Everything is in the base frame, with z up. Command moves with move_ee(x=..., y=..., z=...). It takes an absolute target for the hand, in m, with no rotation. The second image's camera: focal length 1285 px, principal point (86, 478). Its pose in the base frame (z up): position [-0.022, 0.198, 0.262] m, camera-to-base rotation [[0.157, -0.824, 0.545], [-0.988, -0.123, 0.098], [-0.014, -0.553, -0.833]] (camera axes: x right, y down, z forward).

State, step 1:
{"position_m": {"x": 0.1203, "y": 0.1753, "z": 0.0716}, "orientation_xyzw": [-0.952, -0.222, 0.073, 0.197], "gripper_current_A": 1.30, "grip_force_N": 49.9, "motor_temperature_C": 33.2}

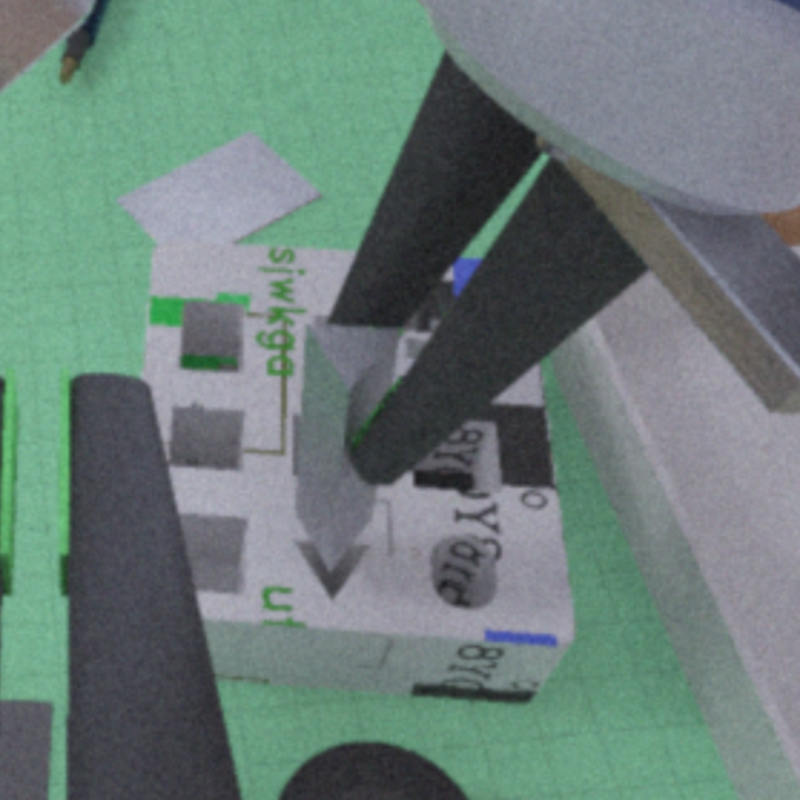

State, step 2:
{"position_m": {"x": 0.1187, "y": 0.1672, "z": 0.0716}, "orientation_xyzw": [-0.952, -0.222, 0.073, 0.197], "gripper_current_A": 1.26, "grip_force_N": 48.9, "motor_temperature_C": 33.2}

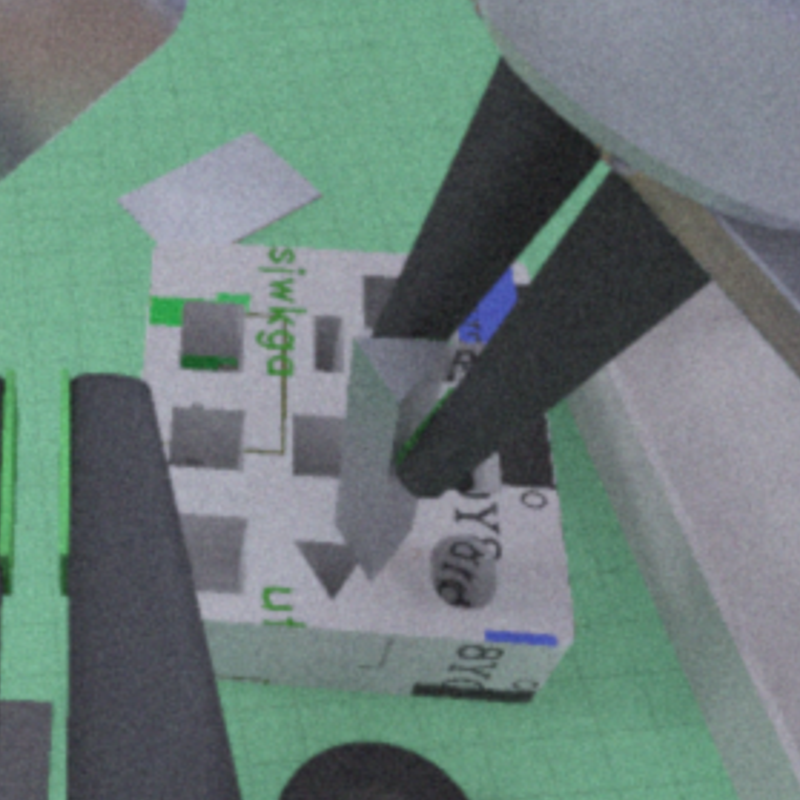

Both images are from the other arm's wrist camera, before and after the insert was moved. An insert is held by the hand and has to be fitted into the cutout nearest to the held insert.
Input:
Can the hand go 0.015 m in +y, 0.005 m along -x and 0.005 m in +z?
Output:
move_ee(x=0.1137, y=0.1822, z=0.0766)
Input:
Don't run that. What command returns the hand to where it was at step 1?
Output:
move_ee(x=0.1203, y=0.1753, z=0.0716)
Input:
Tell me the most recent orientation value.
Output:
[-0.952, -0.222, 0.073, 0.197]
